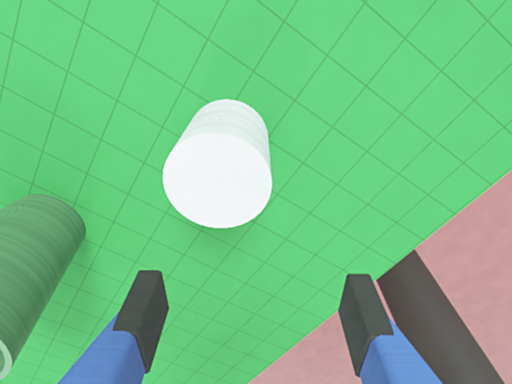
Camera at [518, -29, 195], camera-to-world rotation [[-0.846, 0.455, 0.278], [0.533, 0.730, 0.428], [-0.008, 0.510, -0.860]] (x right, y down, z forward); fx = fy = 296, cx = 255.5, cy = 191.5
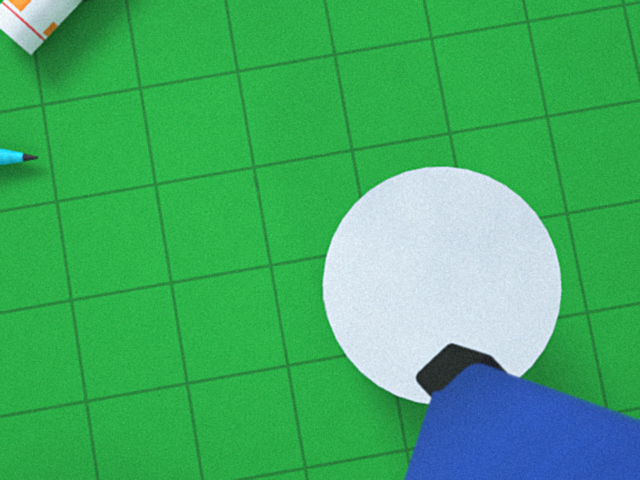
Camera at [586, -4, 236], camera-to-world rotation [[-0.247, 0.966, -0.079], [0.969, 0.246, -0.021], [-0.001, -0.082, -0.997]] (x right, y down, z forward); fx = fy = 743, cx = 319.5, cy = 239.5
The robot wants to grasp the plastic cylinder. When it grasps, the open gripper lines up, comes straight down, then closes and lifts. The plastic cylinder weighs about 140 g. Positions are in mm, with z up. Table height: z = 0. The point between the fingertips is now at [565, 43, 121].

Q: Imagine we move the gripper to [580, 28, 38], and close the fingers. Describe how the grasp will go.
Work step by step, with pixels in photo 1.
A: Open fingertips: [167, 173] and [274, 175]
Their height above the table: 38 mm
Way in: clear.
The fingers overlap it by 26 mm from their tips.
Width at the pads: 54 mm
Once gripped, the pads press on it head-on.
Weight: about 140 g
Center of mass: [223, 158], 8 mm horizontally from the middle of where it's gripped
The pads can hold that.
Answer: It's held firmly, and lifts cleanly.
